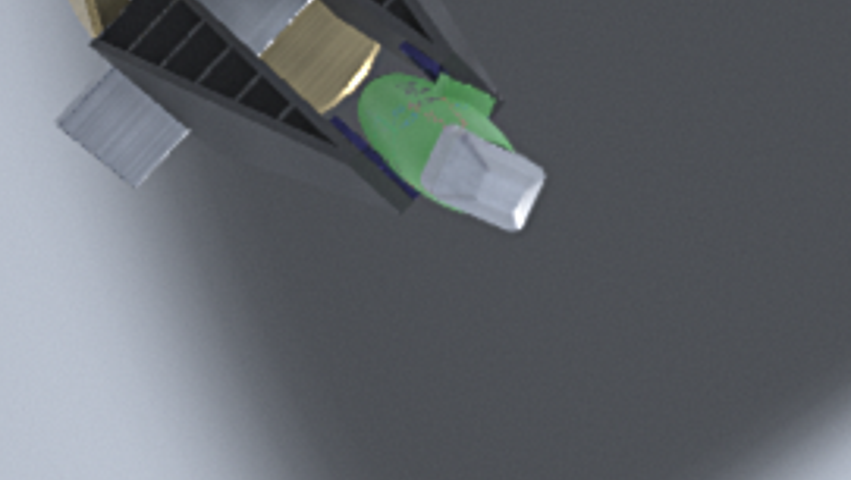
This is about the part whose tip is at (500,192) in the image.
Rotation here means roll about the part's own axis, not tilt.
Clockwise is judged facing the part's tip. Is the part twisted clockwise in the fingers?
no
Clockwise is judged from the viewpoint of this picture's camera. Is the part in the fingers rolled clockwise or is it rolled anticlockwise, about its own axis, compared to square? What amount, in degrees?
anticlockwise, 18 degrees
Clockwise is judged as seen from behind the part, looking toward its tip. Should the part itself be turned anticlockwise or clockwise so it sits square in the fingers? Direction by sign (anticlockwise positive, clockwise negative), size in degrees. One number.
18
